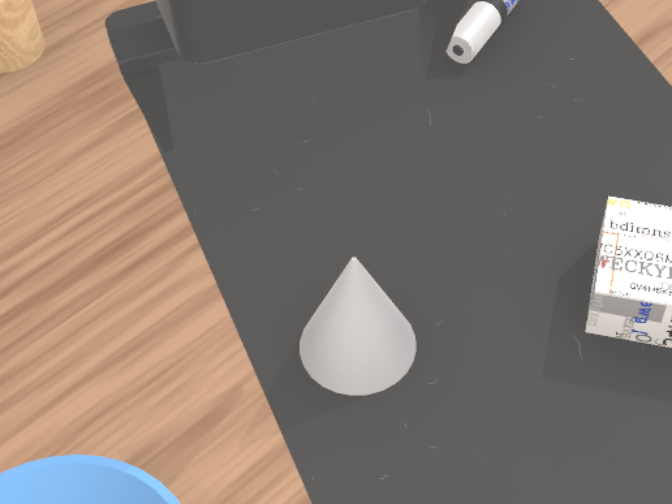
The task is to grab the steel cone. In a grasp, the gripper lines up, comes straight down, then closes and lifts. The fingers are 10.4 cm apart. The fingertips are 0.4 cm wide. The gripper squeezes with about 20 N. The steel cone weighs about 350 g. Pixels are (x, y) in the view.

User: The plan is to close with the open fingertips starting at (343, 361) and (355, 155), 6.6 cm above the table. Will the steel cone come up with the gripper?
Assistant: No
